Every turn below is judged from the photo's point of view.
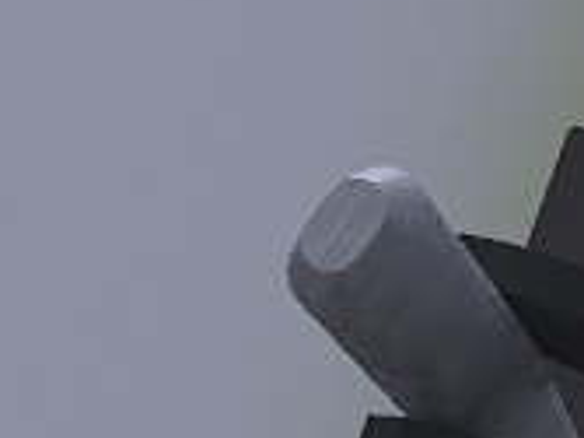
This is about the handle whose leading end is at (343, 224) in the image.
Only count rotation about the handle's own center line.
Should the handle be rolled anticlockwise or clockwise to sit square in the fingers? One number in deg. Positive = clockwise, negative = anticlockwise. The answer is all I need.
-18
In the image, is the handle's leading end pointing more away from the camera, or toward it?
Toward
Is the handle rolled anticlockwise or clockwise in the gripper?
Clockwise
